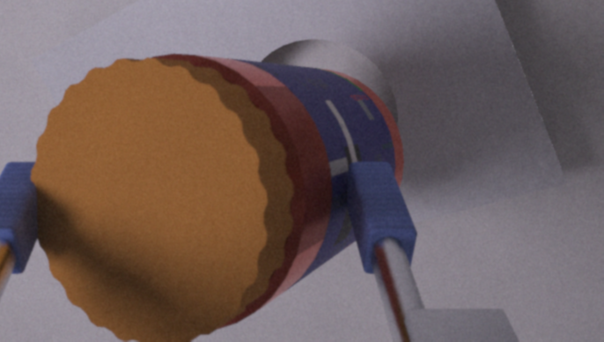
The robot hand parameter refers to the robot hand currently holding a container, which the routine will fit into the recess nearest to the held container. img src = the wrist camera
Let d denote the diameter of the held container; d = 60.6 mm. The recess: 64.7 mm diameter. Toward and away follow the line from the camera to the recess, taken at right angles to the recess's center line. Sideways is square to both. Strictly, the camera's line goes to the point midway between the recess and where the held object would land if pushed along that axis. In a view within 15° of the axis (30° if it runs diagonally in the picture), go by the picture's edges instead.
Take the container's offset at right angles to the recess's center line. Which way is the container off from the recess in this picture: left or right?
right
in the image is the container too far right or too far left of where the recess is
too far right
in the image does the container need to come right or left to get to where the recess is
left
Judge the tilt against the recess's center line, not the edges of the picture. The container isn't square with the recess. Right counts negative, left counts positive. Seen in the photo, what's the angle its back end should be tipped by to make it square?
-16°
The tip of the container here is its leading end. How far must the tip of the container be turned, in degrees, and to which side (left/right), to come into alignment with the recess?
16 degrees, left
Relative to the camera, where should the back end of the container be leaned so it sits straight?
Away from the camera
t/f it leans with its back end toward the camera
true
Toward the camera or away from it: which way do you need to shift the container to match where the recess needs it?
Away
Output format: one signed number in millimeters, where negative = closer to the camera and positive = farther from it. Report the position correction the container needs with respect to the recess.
6
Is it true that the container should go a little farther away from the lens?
Yes
